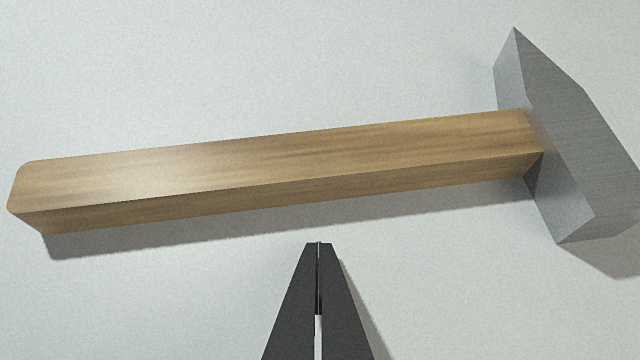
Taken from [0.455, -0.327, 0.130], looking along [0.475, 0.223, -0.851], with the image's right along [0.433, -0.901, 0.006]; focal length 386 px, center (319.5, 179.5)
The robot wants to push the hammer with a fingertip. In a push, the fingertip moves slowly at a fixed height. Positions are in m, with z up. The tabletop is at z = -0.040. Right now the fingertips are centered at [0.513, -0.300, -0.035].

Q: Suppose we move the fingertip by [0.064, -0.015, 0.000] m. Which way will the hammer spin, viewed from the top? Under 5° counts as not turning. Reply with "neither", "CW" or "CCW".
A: CW
